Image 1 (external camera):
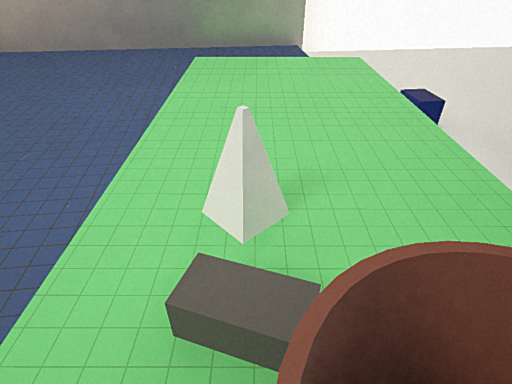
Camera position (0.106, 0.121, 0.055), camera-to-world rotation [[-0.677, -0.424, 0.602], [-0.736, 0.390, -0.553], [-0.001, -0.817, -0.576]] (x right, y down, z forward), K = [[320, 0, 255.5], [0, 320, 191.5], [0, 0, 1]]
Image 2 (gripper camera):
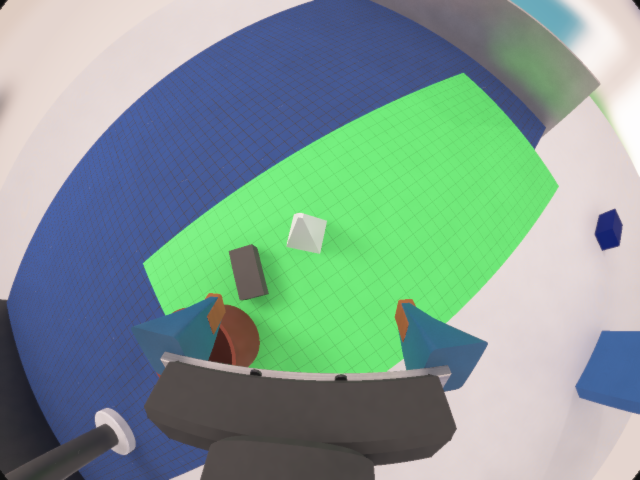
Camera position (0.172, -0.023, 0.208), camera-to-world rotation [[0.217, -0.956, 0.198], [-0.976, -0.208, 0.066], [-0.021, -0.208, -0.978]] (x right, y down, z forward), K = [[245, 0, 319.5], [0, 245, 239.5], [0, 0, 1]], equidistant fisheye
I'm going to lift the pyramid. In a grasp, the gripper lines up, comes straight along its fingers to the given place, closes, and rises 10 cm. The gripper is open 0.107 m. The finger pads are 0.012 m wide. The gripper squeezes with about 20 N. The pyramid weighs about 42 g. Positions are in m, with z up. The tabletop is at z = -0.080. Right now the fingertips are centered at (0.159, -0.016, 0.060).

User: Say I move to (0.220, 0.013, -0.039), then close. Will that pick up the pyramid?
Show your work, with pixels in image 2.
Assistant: Open fingertips: (251, 236) and (352, 238)
Their height above the table: 0.041 m
Way in: clear.
The fingers overlap it by 0.002 m from their tips.
They meet a corner or a slope.
That's too steep for friction to hold.
Answer: No
